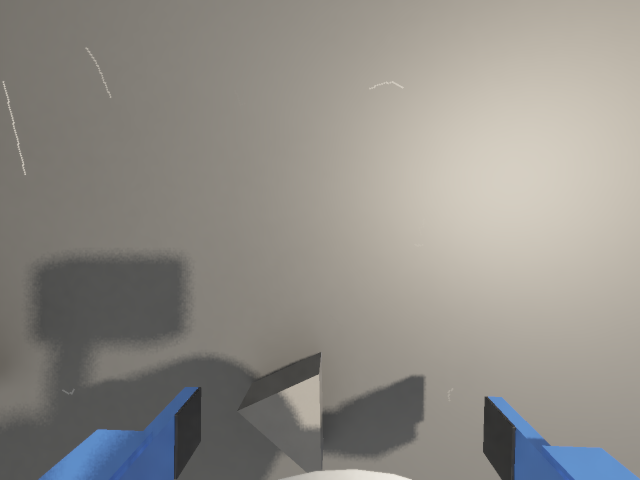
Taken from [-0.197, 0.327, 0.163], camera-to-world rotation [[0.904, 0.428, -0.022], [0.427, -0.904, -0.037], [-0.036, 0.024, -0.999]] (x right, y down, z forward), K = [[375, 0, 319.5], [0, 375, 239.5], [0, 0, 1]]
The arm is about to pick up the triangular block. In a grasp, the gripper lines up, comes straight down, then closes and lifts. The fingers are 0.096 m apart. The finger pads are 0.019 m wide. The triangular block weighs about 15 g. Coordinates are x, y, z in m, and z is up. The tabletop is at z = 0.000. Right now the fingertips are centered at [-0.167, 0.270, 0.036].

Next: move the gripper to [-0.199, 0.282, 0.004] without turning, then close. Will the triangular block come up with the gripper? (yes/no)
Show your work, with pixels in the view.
Open fingertips: [173, 320] and [396, 326]
Their height above the table: 0.004 m
Way in: clear.
Between the pads: nothing. They close 0.004 m to the side of it.
Answer: no

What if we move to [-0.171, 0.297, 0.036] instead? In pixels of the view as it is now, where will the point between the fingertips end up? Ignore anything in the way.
[364, 343]
